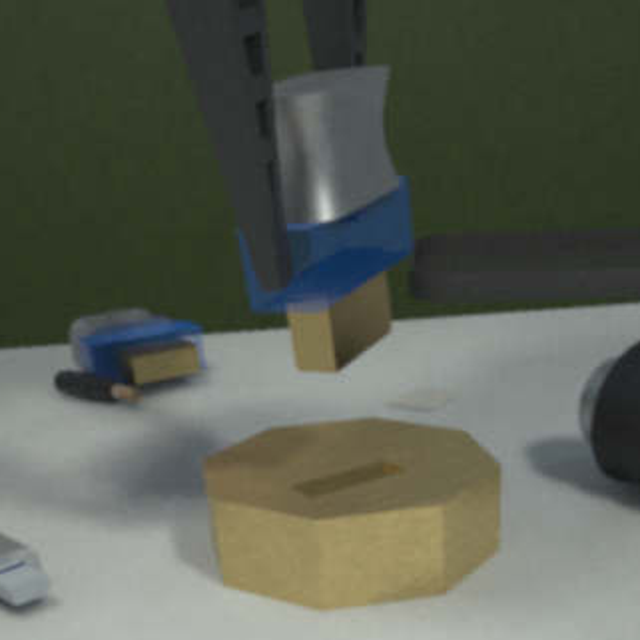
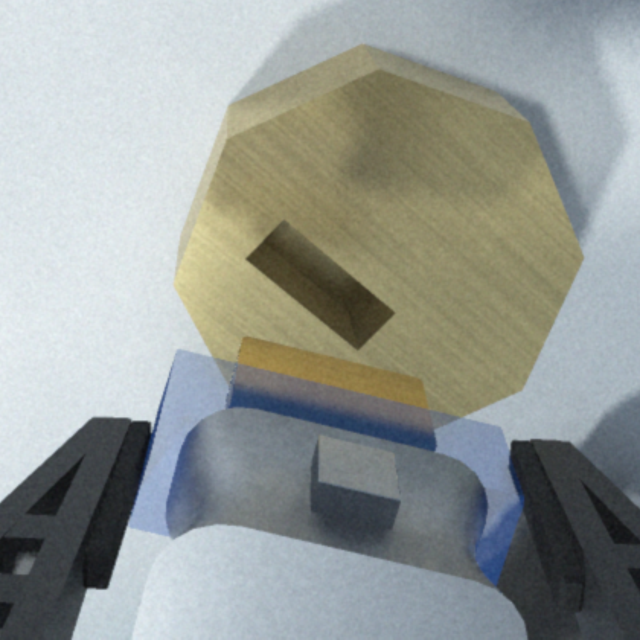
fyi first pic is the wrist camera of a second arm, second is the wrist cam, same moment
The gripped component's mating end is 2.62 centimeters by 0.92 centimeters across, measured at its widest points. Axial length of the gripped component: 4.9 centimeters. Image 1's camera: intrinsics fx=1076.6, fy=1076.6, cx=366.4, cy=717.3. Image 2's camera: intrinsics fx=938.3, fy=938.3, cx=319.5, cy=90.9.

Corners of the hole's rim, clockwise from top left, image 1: (287, 486), (384, 459), (408, 470), (310, 498)
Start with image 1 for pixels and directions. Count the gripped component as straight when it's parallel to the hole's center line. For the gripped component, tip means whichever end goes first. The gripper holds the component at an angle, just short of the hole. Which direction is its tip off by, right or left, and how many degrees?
Right, 5 degrees
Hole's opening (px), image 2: (321, 286)
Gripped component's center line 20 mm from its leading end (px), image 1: (333, 250)
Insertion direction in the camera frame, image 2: [-0.09, -0.25, 0.97]
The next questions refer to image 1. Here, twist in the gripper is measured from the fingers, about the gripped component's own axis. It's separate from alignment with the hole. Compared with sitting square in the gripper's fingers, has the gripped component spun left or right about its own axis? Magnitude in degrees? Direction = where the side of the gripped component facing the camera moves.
11° left
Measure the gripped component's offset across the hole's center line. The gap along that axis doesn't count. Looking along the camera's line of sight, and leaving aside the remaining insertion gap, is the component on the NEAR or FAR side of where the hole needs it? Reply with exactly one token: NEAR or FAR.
NEAR
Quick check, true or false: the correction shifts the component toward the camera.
False
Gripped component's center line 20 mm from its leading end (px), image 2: (325, 465)
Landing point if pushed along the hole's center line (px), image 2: (309, 293)
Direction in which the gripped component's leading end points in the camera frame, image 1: [0.12, 0.80, 0.59]
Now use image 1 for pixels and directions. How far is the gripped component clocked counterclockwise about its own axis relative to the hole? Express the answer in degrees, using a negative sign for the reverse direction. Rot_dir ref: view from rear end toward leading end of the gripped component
28
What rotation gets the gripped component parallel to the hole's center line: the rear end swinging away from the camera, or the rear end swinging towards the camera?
Away
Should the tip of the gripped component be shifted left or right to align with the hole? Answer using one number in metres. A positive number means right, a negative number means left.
-0.001
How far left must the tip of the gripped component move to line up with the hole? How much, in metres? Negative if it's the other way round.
0.001
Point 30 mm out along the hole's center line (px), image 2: (340, 382)
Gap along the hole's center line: 0.028 m
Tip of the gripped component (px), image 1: (346, 351)
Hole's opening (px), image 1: (348, 478)
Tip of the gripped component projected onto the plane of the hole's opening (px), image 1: (352, 481)
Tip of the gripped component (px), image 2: (324, 384)
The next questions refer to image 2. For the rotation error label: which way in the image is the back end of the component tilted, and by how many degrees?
Left, 4°
